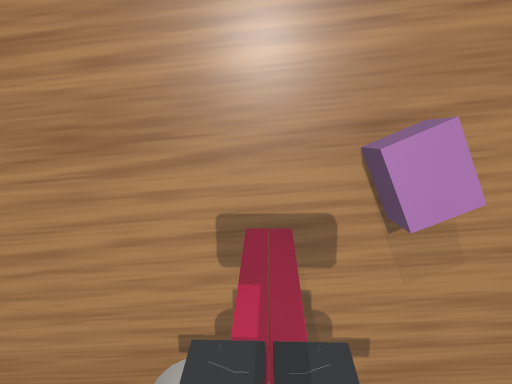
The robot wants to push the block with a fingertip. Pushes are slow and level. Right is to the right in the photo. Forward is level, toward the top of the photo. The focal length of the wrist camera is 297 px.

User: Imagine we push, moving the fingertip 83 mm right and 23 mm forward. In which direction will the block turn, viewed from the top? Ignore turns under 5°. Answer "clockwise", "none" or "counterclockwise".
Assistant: counterclockwise

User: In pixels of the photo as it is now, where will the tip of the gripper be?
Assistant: [441, 203]

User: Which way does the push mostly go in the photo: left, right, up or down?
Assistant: right

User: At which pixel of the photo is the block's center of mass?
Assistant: [418, 173]

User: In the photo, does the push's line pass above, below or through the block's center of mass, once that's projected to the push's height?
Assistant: Below it
